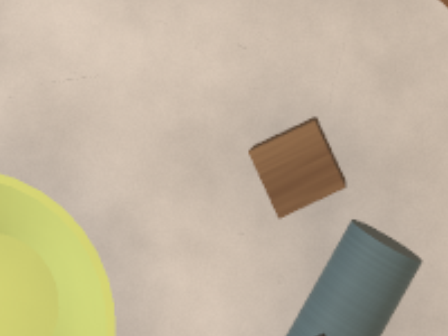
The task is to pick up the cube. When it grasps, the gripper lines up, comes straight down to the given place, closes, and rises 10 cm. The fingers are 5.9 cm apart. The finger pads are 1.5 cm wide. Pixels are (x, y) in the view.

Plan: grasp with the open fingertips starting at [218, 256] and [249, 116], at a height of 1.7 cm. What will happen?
It slips out as the fingers close.
